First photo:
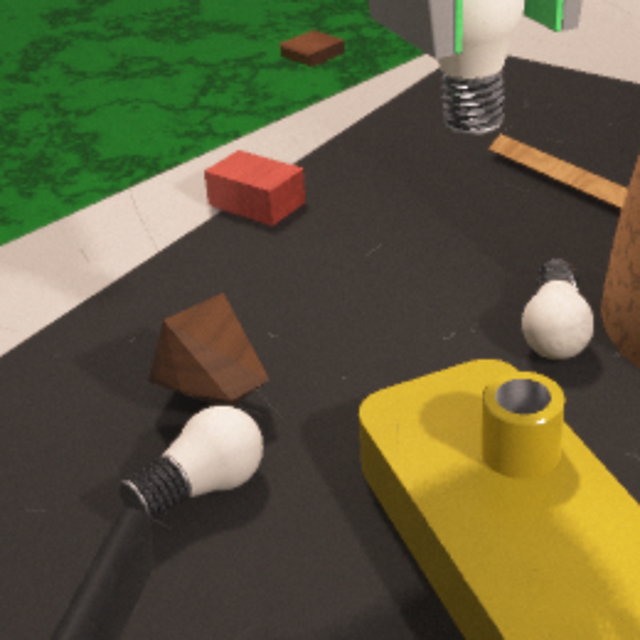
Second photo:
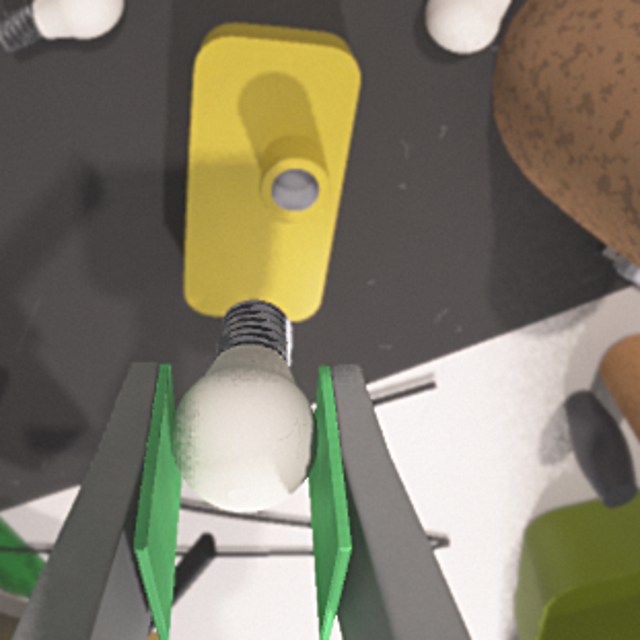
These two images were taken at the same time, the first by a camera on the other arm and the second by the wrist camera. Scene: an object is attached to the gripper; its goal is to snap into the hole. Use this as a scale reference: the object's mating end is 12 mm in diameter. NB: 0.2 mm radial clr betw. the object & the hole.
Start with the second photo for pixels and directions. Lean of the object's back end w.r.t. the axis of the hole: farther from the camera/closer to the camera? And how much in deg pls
0.5° closer
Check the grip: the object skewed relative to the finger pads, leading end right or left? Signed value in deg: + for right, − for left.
3.5
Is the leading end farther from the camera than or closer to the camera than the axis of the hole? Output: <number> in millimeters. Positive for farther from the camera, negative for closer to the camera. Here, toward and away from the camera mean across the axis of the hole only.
-8.2
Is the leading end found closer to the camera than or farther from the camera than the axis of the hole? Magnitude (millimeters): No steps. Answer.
8.2 mm closer
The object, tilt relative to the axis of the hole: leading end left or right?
Right
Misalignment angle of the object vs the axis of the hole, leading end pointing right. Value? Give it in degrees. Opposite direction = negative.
2.8
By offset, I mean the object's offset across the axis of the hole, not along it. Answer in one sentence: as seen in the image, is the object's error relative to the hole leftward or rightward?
Its error is leftward.
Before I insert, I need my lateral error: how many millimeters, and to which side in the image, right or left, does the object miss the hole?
8.7 mm, left
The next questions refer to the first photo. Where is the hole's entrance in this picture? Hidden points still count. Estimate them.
(523, 396)
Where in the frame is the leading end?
(473, 122)
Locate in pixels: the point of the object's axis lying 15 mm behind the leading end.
(471, 50)
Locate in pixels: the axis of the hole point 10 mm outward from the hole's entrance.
(524, 360)
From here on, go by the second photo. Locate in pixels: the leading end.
(255, 326)
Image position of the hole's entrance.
(295, 190)
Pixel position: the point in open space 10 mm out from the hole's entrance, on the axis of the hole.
(296, 208)
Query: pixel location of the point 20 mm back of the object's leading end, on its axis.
(247, 412)
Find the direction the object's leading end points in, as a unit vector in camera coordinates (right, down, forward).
[0.03, -0.66, 0.75]
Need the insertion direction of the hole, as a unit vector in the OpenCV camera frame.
[-0.02, -0.66, 0.75]
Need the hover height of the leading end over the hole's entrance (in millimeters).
67.1
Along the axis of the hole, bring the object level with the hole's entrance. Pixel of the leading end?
(260, 162)
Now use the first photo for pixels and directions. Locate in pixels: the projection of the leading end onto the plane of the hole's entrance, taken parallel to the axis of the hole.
(470, 391)
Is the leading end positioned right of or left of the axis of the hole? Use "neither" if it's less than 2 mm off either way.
Left
